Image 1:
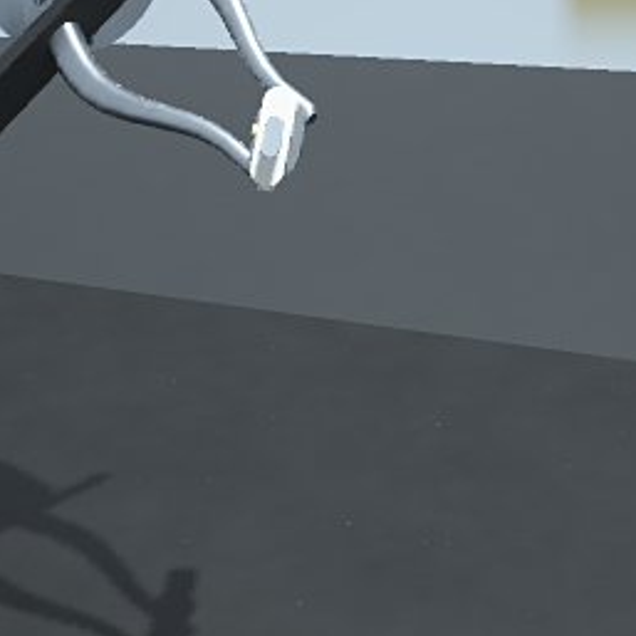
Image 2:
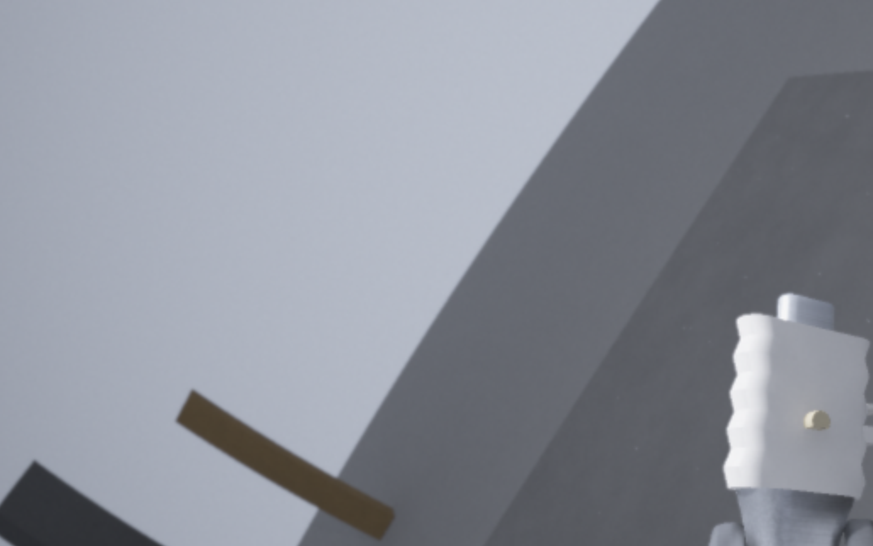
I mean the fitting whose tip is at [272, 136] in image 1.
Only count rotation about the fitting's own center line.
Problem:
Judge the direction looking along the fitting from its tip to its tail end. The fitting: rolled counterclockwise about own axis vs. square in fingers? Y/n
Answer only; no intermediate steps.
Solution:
Yes
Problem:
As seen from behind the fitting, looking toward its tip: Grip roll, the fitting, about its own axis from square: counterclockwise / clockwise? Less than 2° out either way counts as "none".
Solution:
Clockwise
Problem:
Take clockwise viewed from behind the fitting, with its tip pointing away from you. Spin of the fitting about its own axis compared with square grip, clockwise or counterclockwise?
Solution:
Clockwise
